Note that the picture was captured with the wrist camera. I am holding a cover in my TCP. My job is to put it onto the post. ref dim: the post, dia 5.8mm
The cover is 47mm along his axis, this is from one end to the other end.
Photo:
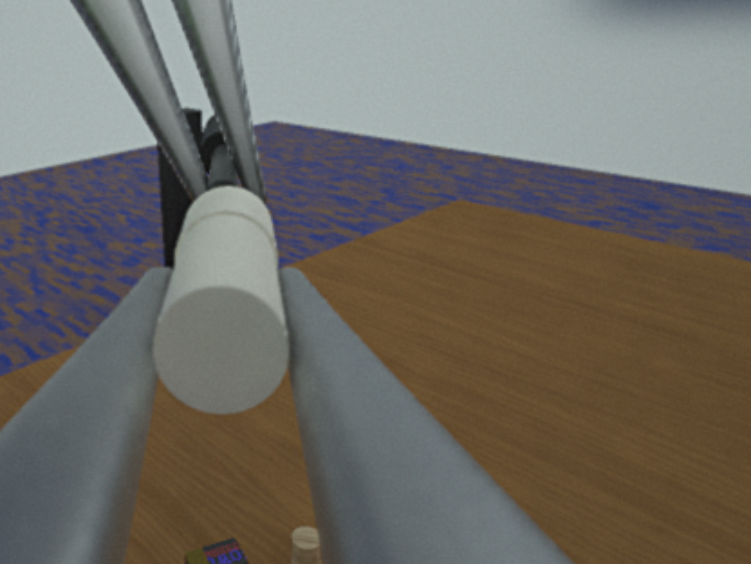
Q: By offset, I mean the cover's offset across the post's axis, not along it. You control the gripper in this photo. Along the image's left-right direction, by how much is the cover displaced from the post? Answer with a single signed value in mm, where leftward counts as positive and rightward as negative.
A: -1.0 mm
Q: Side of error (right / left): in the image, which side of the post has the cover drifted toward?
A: Right
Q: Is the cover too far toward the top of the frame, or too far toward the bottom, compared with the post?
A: Too far toward the bottom
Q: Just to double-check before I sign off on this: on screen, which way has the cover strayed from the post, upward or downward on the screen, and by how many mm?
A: Downward, 3.3 mm
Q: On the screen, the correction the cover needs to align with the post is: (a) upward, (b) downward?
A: (a) upward
